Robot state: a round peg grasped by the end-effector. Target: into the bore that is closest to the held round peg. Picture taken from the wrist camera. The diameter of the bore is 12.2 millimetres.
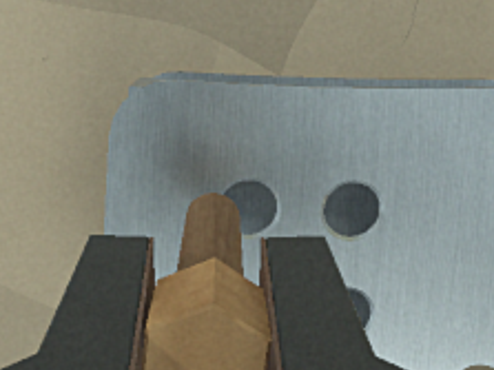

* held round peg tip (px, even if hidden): (212, 216)
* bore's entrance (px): (248, 208)
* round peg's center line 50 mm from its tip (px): (207, 310)
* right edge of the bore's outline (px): (277, 207)
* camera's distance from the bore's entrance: 18.0 cm
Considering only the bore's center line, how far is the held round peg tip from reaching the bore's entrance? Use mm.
Unclear when looking along the axis: about 4 to 23 mm. A side view would settle it.
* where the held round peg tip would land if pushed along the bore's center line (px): (213, 207)
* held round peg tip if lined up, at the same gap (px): (249, 217)
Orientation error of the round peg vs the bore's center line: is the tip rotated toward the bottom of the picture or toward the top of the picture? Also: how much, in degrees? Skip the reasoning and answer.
up, 2 degrees
